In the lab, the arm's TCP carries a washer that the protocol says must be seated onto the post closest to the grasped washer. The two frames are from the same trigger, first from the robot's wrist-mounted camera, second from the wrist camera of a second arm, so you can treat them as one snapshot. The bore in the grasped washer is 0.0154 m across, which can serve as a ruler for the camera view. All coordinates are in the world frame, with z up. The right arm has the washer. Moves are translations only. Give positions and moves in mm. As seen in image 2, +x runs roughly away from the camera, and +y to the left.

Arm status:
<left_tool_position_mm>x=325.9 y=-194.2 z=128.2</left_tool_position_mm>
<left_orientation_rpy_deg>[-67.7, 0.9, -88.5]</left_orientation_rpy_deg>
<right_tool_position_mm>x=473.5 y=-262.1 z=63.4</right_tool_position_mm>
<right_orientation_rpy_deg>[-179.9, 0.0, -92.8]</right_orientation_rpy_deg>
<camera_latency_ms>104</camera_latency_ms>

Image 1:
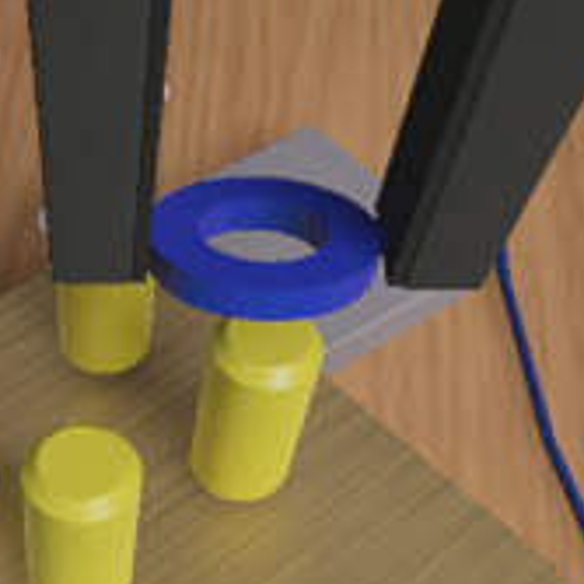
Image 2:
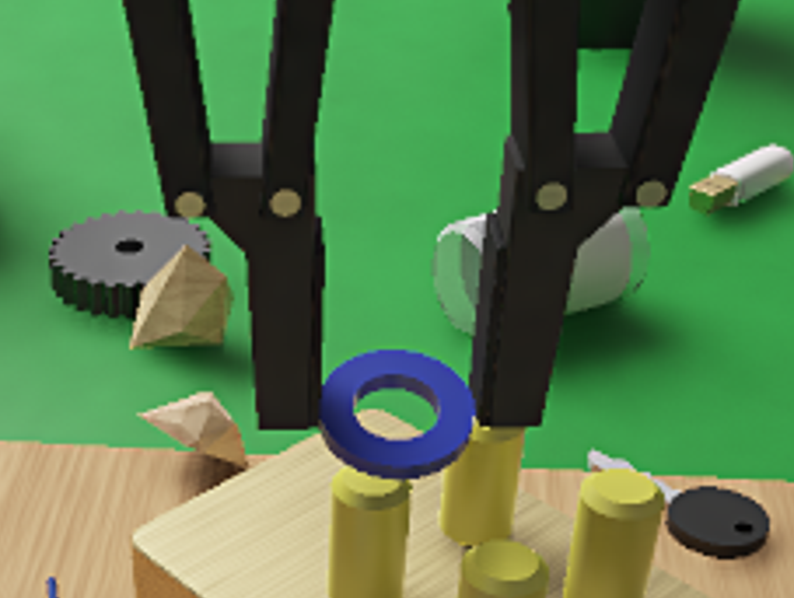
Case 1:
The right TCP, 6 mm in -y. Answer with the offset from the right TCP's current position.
x=0.0 y=-6.0 z=0.0
